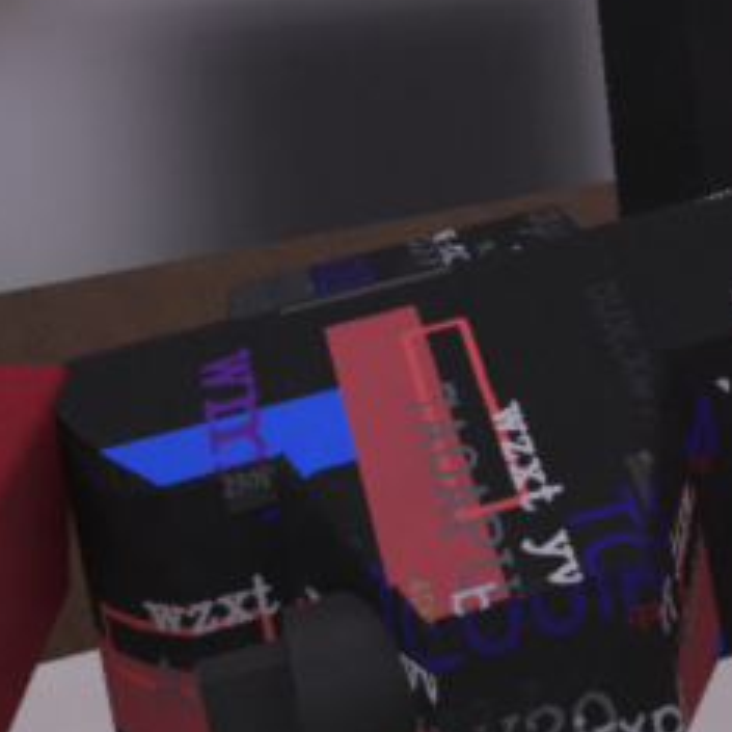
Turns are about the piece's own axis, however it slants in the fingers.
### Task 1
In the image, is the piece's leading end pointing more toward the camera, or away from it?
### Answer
away
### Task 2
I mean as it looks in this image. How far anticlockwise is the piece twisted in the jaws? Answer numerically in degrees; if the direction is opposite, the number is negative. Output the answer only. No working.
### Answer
11
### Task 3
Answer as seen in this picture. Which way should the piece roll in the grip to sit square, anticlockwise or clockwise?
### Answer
clockwise
